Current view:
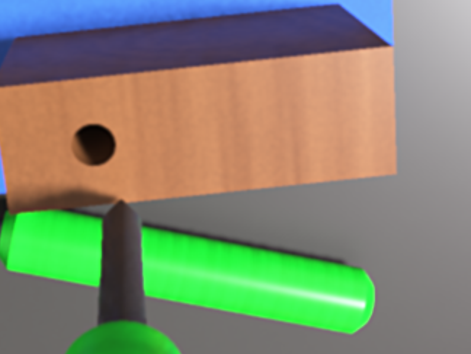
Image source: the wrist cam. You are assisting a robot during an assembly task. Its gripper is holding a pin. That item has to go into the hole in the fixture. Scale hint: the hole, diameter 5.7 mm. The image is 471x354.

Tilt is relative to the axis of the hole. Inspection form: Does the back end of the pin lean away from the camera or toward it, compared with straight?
The back end leans 3° away from the camera.

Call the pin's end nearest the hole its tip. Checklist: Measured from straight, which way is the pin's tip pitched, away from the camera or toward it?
The tip is pitched 3° toward the camera.

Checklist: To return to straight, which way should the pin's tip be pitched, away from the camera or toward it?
The tip should be pitched 3° away from the camera.

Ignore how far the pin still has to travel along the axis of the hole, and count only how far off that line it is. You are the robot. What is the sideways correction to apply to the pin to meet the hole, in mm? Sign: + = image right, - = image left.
-3.7 mm

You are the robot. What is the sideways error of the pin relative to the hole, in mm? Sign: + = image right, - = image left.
+3.7 mm

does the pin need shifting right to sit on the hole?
no

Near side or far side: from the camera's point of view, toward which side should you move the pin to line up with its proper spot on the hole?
Near side
